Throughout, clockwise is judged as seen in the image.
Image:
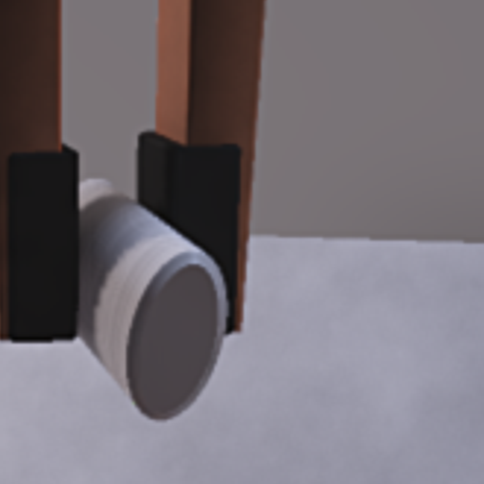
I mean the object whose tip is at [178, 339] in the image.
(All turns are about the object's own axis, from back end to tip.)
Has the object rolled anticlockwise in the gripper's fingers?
no
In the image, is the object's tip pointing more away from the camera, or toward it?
toward
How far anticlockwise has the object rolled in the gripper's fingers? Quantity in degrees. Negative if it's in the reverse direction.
-12
